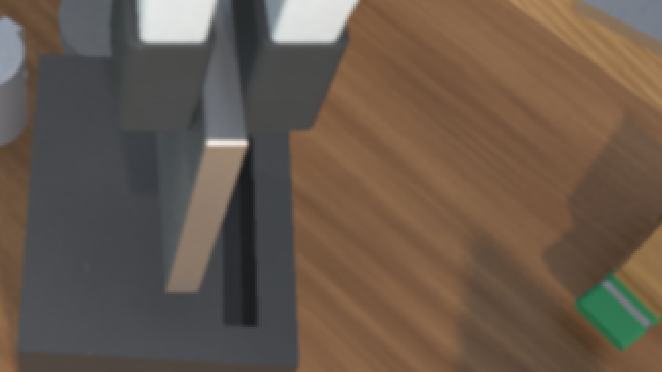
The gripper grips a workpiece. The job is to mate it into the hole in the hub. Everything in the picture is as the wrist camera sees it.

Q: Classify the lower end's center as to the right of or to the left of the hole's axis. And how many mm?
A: Left, 11.1 mm

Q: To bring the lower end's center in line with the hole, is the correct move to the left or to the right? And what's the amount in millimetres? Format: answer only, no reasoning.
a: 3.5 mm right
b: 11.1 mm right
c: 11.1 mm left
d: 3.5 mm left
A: b

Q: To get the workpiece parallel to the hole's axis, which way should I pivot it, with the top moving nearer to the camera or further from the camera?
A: Nearer

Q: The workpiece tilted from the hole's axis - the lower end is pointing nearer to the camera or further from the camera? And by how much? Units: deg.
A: Nearer, 6°

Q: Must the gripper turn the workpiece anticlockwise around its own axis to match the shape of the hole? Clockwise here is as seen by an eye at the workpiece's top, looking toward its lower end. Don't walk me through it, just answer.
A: No

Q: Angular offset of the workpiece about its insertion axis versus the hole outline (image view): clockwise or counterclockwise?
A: counterclockwise
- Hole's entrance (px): [239, 226]
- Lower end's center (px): [175, 195]
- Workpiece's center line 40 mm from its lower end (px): [213, 38]
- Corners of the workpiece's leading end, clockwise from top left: [154, 107], [183, 108], [197, 292], [165, 292]
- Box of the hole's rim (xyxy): [221, 134, 258, 327]
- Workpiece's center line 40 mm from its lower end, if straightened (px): [204, 64]
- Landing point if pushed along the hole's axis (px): [169, 221]
